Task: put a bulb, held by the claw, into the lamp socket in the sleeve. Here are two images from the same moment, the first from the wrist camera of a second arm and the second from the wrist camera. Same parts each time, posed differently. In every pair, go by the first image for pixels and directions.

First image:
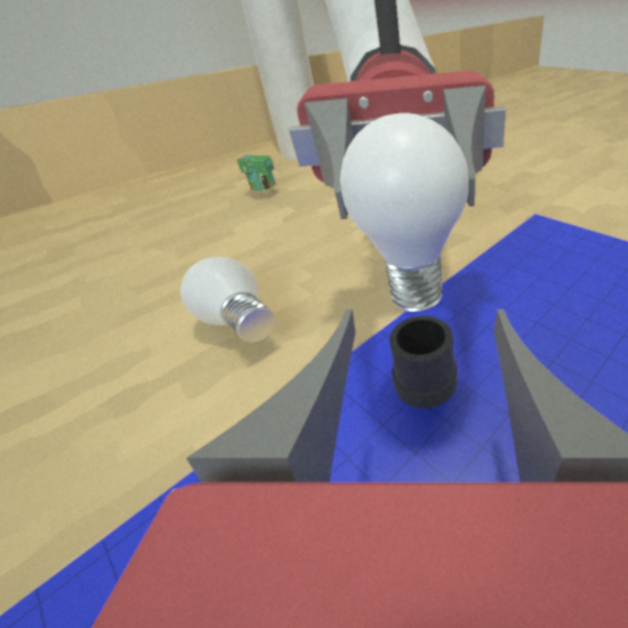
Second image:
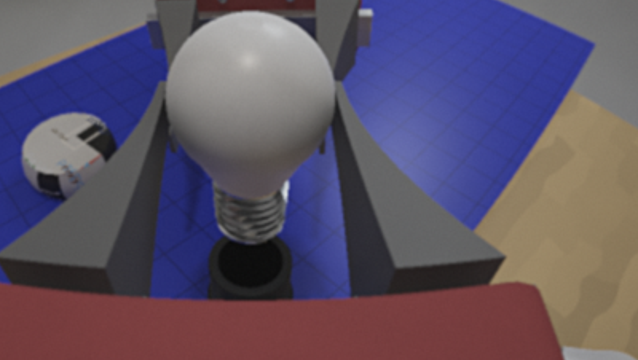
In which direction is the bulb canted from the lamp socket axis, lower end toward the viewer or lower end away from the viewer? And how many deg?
0°

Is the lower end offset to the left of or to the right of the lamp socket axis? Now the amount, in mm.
0.0 mm

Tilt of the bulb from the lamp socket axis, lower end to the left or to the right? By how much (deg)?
0°
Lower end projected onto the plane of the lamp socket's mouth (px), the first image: (421, 336)
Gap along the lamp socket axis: 28.4 mm

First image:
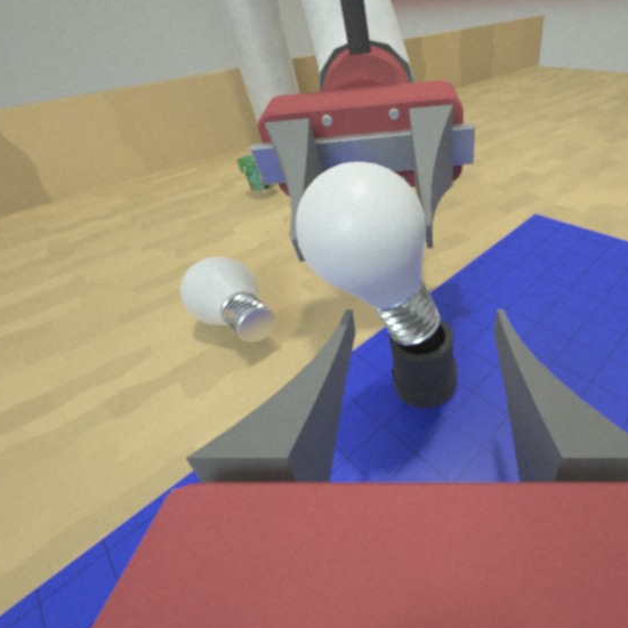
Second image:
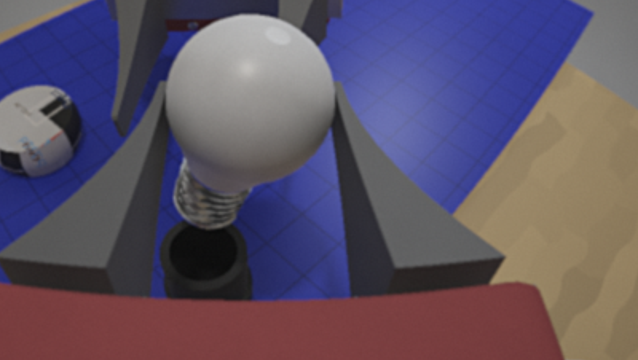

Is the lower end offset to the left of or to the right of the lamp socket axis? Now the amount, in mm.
Left, 1.8 mm

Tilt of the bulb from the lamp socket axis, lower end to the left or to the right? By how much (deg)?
Right, 17°
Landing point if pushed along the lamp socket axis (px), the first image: (419, 351)
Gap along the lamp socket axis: 18.7 mm

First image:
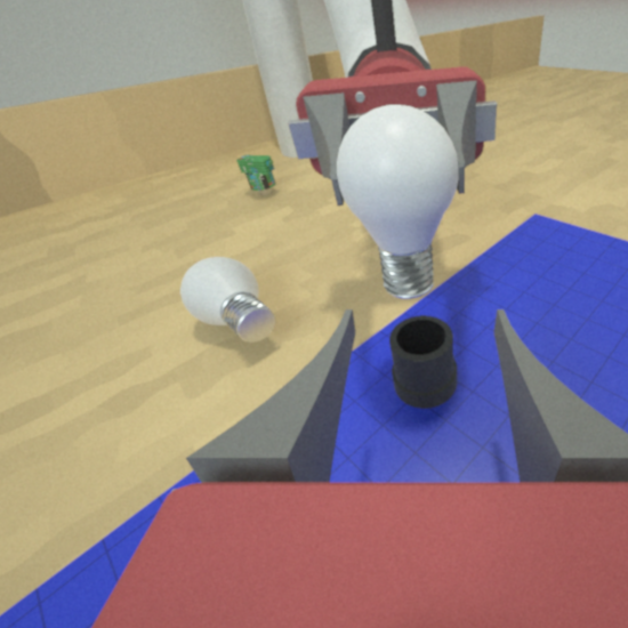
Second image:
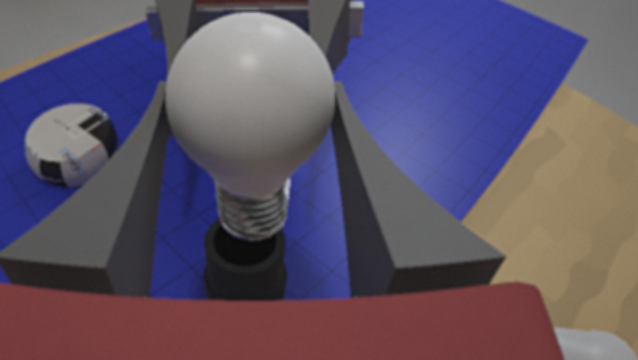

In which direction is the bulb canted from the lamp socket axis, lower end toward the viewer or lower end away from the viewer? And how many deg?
Toward, 2°

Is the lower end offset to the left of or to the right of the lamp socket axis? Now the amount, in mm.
Left, 3.2 mm

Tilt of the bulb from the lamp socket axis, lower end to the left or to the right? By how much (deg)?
Left, 1°
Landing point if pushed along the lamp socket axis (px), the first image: (413, 325)
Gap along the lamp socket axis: 29.0 mm

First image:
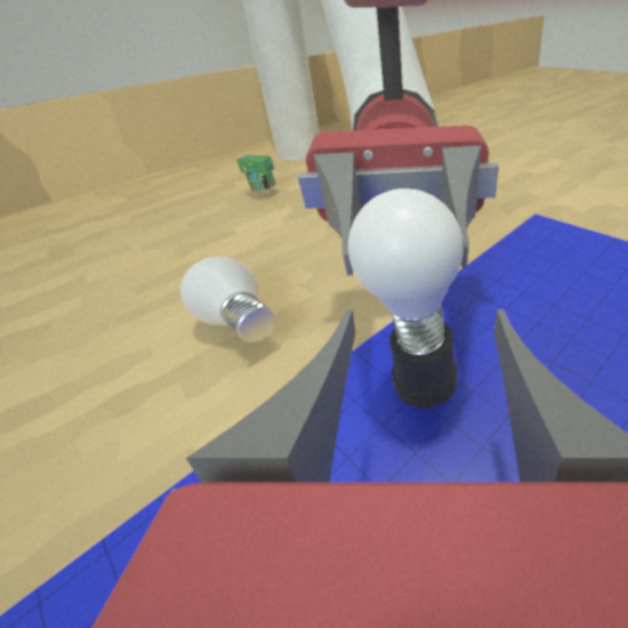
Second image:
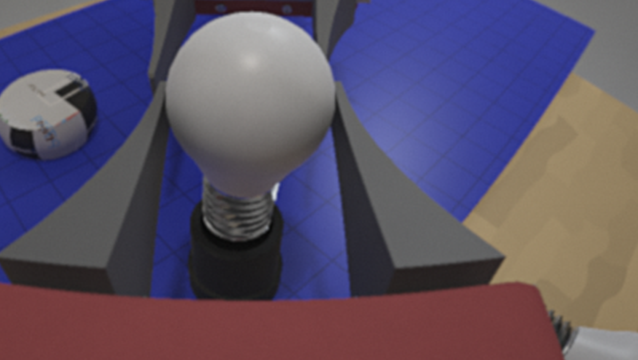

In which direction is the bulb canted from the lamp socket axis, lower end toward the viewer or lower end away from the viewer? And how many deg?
Toward, 1°

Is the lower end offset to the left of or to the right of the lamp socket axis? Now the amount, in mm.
Right, 0.1 mm

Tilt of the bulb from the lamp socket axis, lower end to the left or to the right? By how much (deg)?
Right, 3°
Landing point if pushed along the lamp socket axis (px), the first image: (421, 339)
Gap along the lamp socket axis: 0.7 mm
